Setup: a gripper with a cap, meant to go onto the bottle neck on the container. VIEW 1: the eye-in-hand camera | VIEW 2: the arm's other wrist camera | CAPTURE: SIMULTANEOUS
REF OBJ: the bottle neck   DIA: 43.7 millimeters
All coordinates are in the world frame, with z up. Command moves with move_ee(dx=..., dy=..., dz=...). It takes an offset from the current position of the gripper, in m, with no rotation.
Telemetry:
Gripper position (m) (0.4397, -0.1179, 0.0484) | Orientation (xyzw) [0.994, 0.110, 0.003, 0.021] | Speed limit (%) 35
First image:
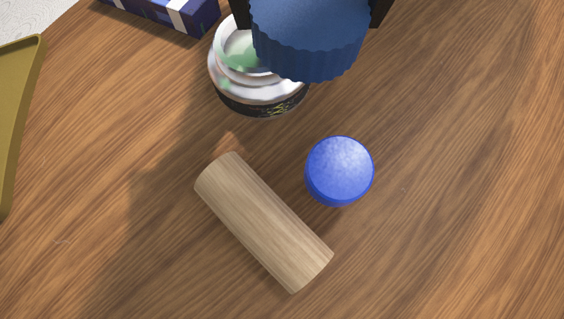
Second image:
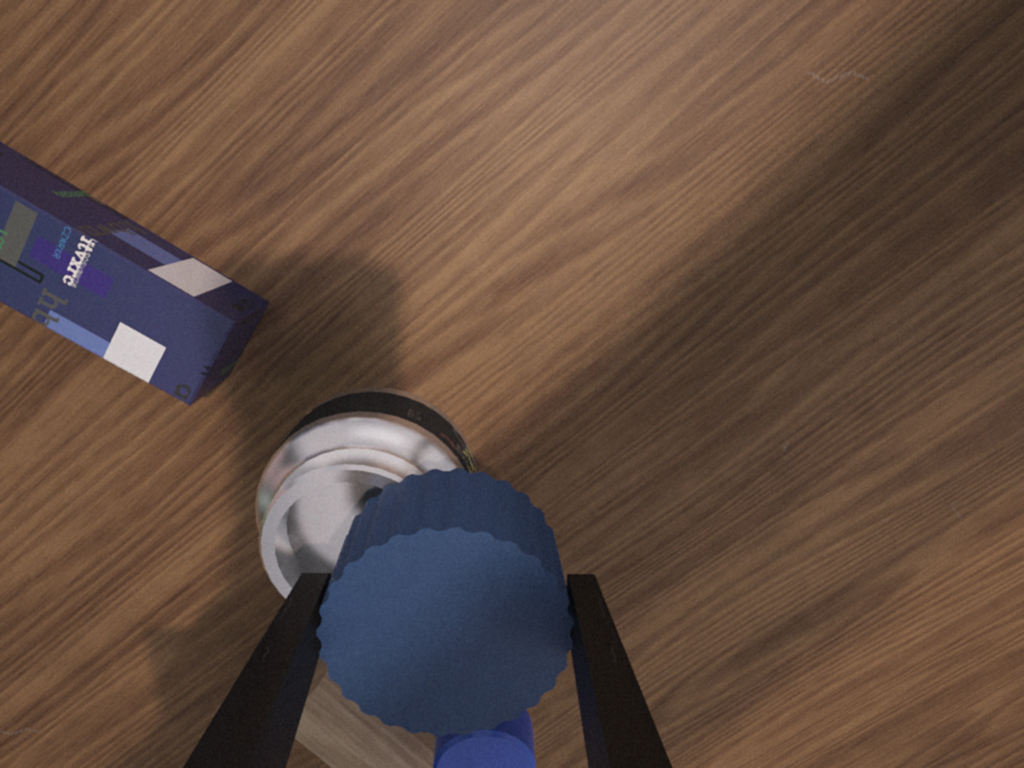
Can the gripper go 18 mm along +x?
move_ee(dx=0.0180, dy=0.0000, dz=0.0000)
